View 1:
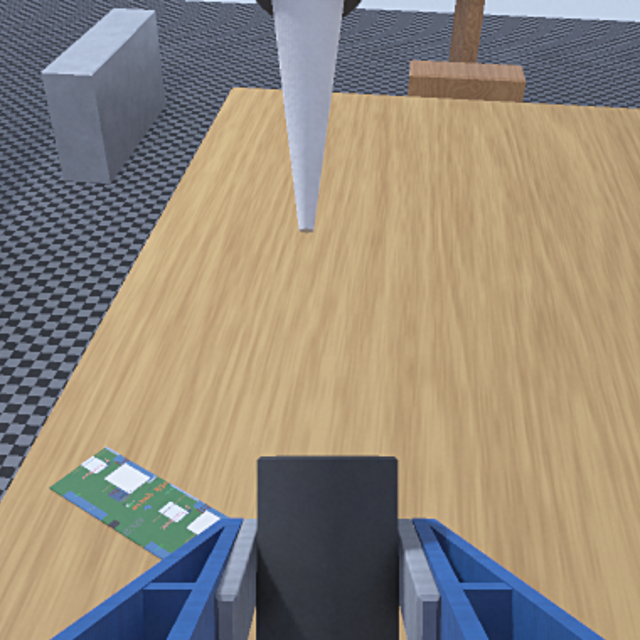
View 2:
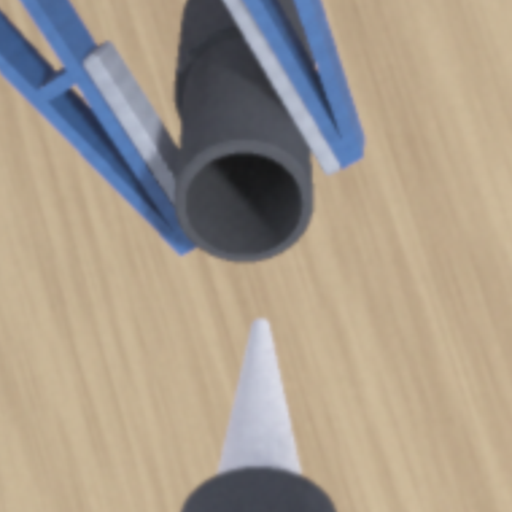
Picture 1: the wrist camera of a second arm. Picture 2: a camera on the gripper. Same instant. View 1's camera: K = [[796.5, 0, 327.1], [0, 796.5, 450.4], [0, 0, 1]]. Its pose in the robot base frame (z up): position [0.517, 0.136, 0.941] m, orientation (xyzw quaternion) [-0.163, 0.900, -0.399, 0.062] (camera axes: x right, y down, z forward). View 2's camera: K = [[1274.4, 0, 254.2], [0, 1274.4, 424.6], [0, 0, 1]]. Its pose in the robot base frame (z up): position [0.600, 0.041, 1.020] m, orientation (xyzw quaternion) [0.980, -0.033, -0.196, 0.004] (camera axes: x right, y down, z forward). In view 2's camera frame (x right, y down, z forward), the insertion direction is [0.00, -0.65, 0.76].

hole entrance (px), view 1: [327, 457]
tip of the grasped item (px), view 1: [306, 230]
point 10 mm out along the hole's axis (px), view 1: [327, 375]
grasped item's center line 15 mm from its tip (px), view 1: [307, 110]
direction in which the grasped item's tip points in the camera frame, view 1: [-0.01, 1.00, -0.03]
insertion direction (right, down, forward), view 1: [0.00, 1.00, -0.03]
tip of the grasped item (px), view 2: [260, 325]
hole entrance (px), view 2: [244, 205]
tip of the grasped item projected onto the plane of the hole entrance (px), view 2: [259, 192]
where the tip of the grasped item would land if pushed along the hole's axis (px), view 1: [306, 456]
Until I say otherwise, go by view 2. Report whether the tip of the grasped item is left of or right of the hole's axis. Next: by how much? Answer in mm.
2 mm right
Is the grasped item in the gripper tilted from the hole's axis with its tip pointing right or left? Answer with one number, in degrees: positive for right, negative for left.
0
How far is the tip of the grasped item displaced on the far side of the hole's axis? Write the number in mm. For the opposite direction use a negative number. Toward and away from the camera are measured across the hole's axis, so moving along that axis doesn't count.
-2
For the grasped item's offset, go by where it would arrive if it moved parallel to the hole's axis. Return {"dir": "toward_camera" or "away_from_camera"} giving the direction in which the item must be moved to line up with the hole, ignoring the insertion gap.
{"dir": "away_from_camera"}
